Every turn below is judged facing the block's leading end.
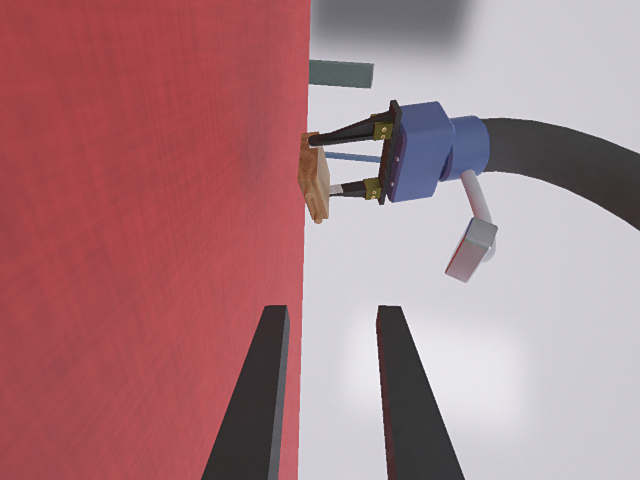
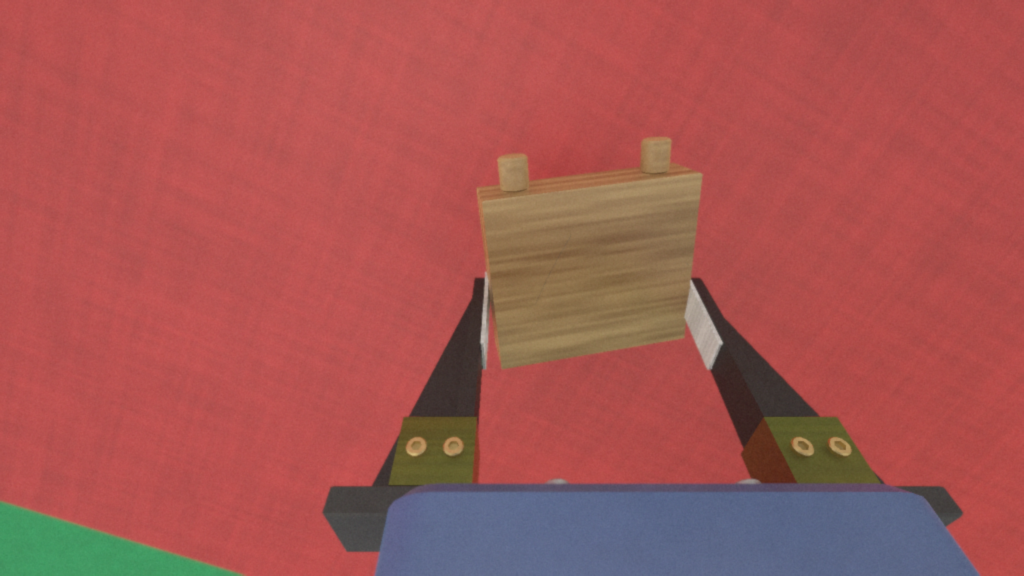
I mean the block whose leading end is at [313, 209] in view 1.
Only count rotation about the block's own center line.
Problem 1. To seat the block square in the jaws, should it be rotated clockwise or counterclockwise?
clockwise
